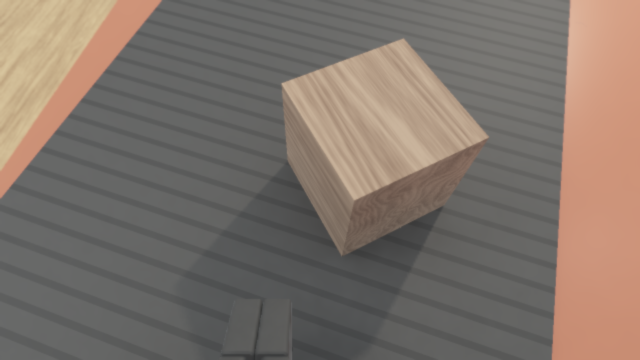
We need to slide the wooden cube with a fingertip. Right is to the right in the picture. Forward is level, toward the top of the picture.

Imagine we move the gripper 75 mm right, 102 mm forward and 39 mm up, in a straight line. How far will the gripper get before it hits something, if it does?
About 36 mm

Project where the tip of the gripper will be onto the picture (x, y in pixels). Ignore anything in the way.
(466, 32)

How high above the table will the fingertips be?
61 mm
